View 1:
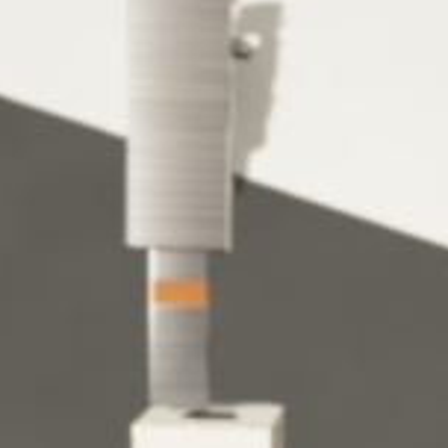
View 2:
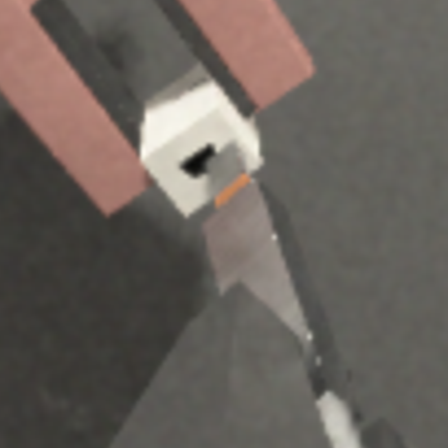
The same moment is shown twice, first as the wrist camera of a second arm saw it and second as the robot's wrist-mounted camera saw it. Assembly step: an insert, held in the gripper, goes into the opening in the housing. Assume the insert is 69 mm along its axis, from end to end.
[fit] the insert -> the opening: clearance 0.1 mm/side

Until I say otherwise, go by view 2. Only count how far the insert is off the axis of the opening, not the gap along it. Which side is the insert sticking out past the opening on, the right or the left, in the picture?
right
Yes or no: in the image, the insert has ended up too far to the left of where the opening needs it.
No
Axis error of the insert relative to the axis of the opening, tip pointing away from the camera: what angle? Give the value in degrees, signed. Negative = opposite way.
-10
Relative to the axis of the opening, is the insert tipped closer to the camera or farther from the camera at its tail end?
Farther
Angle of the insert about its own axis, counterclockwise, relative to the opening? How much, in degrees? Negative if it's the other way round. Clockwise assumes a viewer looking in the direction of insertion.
7
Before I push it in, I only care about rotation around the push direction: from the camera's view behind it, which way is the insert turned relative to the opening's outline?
Counterclockwise
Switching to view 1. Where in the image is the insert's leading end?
(179, 407)
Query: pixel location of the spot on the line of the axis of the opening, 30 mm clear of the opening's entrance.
(202, 59)
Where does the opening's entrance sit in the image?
(210, 415)
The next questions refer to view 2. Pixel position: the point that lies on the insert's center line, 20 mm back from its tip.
(252, 242)
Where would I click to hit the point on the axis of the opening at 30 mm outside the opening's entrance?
(203, 259)
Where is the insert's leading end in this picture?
(225, 157)
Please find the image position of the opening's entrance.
(200, 162)
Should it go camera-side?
No.
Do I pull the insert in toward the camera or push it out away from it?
Push it out away from the camera, 0.7 mm.
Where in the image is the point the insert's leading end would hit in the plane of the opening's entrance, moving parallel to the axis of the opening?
(225, 155)
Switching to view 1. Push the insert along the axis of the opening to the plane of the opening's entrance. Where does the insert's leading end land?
(179, 412)
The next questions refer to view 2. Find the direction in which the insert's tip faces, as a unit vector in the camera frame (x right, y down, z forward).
[-0.17, -0.47, 0.87]
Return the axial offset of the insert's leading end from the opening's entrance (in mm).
0.4
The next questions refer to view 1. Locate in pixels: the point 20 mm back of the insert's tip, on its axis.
(180, 179)
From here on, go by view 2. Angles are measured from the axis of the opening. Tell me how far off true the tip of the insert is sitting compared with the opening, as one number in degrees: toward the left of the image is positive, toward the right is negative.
7°
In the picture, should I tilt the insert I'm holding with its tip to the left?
No
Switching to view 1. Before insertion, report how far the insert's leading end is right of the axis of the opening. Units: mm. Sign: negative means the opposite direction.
-2.7
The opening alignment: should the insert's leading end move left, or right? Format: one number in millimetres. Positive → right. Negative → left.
2.7
